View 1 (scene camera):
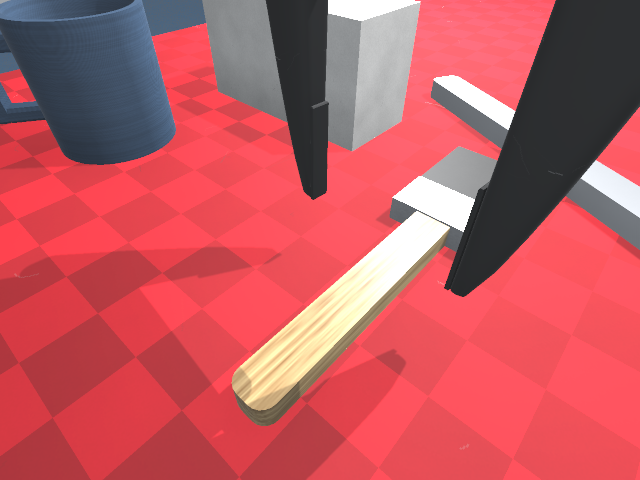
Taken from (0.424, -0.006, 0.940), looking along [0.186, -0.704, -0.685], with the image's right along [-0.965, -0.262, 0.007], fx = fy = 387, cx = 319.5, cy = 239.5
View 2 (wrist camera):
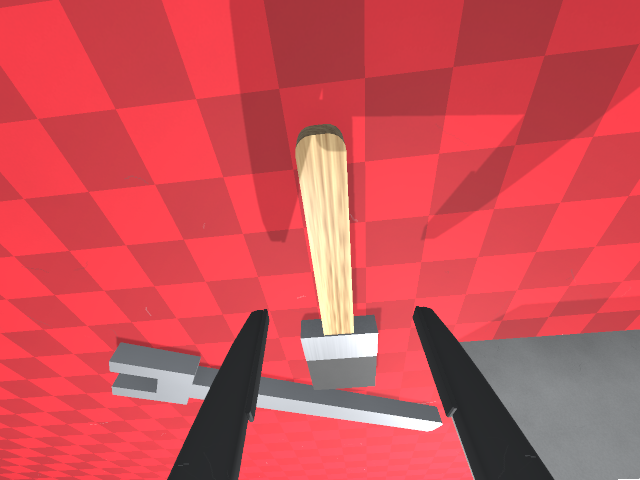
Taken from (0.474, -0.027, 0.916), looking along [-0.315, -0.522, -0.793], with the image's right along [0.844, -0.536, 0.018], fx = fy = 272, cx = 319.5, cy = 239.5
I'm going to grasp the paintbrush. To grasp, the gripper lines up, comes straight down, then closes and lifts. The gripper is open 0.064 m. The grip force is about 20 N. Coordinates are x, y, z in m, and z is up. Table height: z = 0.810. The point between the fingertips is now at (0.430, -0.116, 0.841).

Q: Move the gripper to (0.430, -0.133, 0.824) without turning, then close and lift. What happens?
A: The fingers miss it, and close on air.

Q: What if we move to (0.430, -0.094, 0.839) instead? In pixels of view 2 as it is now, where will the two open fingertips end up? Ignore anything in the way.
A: (233, 281) and (392, 278)
